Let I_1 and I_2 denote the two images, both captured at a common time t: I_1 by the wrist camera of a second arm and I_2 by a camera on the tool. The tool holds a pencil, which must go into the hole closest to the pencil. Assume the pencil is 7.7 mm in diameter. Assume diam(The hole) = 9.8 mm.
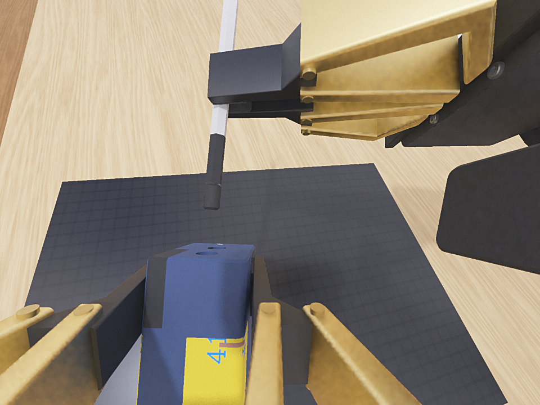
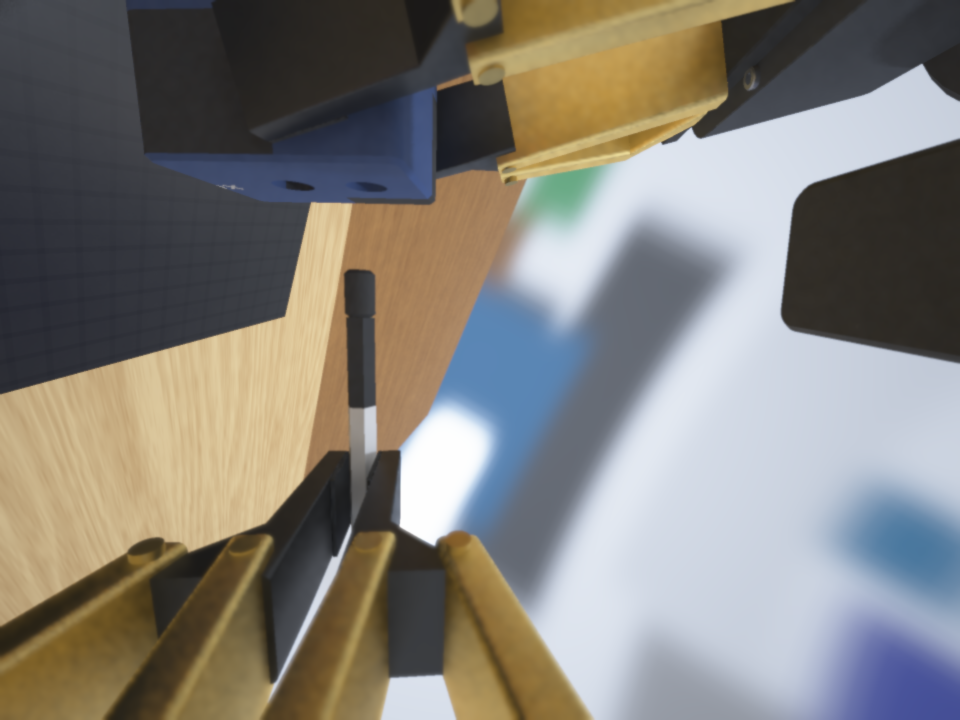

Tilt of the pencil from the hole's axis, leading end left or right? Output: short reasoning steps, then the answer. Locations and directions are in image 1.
Leading end at [210, 209]
50 mm back along its center line: [220, 107]
If it were straight, that would be at [216, 107]
The difference has a component of 4.4 px right
At about 2.13 px/mm, that's 4.4 / 2.13 = 2.1 mm
Its rear end leans asin(2.1 / 50) = 2° that way, so its leading end points left
=> left
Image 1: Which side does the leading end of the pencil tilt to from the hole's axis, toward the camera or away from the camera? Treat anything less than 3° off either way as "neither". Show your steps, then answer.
If it were straight, the pencil would be seen about 92° from end-on
It's seen about 91° from end-on
Its rear end leans 92 - 91 = 1° toward the camera, so its leading end points away from the camera
=> neither
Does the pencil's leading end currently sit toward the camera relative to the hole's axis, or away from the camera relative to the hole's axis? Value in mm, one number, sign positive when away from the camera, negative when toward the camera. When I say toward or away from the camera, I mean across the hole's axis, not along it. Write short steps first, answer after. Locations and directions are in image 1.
Image 1: leading end at [210, 209], hole at [207, 253]
Image 2: leading end at [359, 270], hole at [366, 187]
Let g be the gap along the axis, d the offset away from image 1's camera, and s the offset to the right in image 1
s ≈ 0.7 mm
In image 1 it looks 20.0 mm out along the axis: 0.99 g + 0.15 d = 20.0
In image 2 it looks -2.2 mm across the axis (right is positive): -0.82 d - 0.58 s = -2.2
Solving: g = 19.9 mm, d = 2.2 mm
=> 2.2
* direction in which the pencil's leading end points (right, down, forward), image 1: [-0.08, 0.99, -0.07]
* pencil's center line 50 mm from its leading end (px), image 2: [362, 456]
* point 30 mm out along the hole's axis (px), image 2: [369, 310]
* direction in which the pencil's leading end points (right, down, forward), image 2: [0.03, -0.99, -0.14]
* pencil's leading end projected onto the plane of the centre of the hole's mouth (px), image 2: [357, 187]
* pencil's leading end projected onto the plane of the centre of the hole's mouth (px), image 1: [208, 252]
